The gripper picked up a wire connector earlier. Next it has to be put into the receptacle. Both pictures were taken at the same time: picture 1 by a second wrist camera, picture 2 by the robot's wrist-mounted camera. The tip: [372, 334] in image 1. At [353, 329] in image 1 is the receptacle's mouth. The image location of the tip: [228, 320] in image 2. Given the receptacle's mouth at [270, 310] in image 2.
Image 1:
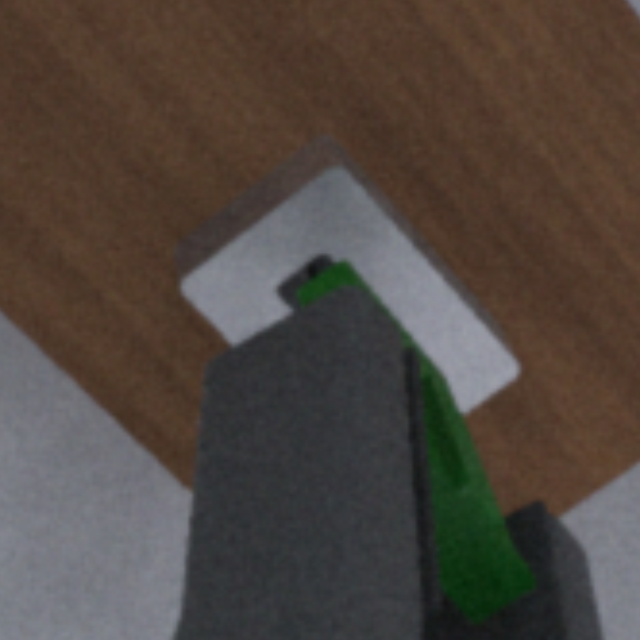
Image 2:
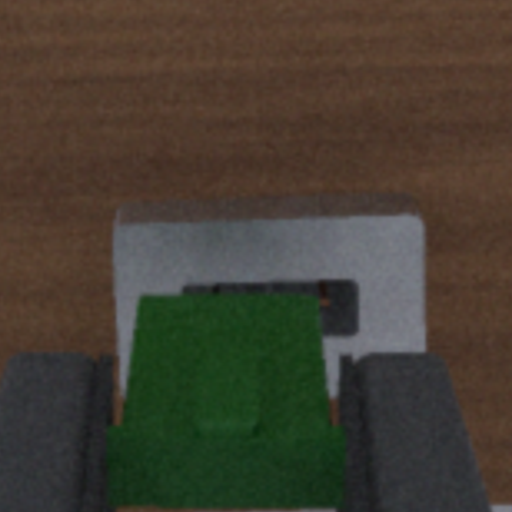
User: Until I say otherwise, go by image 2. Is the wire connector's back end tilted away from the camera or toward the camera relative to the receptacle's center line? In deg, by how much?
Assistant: 0°

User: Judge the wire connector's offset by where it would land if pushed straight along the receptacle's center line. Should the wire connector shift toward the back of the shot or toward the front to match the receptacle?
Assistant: Toward the back

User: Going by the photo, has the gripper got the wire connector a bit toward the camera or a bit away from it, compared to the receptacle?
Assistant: A bit toward the camera, 2.7 mm.

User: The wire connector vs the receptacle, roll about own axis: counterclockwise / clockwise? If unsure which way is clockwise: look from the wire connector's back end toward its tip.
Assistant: Clockwise
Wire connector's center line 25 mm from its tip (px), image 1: [435, 512]
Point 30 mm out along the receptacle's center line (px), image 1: [424, 534]
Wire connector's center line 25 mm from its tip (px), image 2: [226, 455]
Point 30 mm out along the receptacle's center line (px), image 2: [276, 465]
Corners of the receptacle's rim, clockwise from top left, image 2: [180, 284], [358, 278], [359, 336], [183, 342]
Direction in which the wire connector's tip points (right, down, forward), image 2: [0.01, -0.25, 0.97]
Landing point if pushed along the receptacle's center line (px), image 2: [228, 283]
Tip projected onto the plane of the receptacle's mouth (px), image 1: [353, 283]
